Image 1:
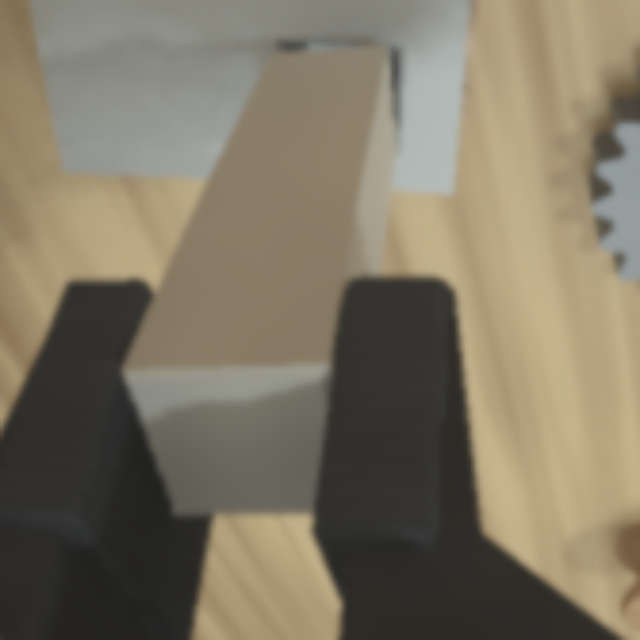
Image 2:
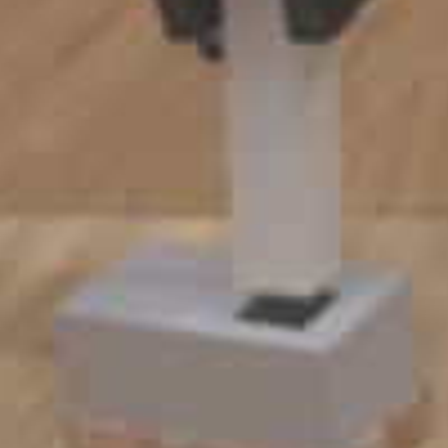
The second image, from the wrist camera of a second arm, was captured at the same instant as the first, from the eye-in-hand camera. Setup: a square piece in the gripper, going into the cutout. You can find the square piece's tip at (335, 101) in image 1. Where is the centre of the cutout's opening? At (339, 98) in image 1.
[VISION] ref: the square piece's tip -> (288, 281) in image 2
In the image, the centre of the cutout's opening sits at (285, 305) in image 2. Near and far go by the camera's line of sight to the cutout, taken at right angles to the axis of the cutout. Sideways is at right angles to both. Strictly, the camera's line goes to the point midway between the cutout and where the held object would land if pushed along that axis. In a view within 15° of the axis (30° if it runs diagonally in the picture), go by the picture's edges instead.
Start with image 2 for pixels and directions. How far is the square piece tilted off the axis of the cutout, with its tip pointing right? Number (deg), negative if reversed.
-5
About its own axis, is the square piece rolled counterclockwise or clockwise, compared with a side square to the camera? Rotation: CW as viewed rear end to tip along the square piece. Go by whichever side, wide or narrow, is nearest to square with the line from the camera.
clockwise
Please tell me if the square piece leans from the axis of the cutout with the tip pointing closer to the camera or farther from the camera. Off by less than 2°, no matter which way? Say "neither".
closer
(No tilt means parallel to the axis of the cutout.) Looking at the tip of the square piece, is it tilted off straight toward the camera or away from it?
Toward
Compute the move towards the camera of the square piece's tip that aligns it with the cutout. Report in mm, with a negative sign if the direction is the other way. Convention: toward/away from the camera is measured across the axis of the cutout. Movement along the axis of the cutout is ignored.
1
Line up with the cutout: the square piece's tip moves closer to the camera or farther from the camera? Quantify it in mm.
1 mm closer
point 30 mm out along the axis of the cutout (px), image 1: (293, 272)
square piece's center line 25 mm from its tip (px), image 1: (301, 218)
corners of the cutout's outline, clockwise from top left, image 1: (282, 45), (398, 51), (394, 149), (286, 142)
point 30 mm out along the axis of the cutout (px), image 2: (263, 124)
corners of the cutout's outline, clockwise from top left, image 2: (229, 318), (271, 284), (341, 293), (301, 328)
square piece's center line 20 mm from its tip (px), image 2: (284, 156)
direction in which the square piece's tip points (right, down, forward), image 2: [0.03, 0.93, 0.37]
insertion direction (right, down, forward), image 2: [0.12, 0.88, 0.45]
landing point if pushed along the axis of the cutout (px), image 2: (290, 301)
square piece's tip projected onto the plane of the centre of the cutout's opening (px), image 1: (340, 86)
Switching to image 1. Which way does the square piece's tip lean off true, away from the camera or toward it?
Away
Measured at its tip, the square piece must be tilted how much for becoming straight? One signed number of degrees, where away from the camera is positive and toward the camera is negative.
-7°
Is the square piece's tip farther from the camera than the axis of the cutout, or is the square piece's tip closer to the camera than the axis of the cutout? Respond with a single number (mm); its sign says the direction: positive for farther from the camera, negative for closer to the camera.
-2
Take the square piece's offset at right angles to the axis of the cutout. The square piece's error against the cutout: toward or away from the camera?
Toward
